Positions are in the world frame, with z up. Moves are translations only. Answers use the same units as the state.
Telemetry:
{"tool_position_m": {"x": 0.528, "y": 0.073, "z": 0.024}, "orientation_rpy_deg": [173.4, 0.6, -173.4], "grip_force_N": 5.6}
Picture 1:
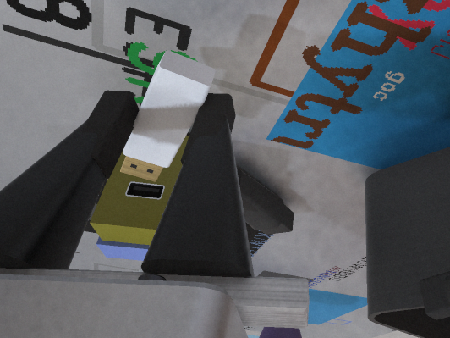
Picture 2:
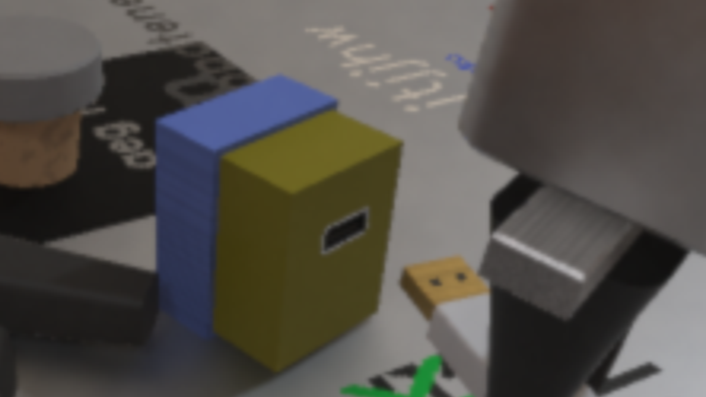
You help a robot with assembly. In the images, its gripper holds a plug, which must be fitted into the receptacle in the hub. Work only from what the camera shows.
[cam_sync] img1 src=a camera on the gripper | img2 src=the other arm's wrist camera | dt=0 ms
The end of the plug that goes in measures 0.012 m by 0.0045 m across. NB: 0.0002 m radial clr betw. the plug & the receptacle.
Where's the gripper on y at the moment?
0.073 m
